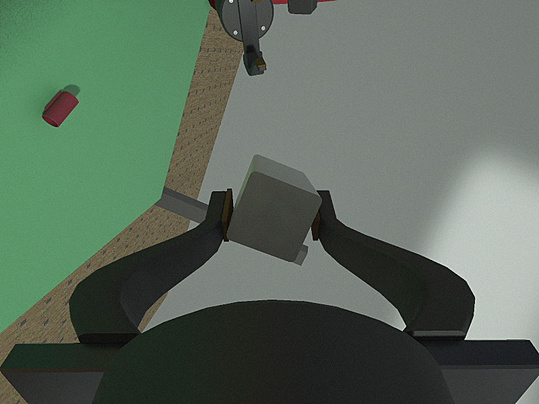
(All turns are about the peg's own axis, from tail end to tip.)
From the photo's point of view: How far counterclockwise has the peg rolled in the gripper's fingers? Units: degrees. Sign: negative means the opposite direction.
-23
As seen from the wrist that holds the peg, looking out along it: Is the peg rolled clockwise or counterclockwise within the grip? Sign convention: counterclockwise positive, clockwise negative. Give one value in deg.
-23
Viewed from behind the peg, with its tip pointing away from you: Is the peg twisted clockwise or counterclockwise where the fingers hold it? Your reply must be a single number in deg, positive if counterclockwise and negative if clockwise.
-23
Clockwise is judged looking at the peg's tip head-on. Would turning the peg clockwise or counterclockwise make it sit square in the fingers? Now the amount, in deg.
23° clockwise
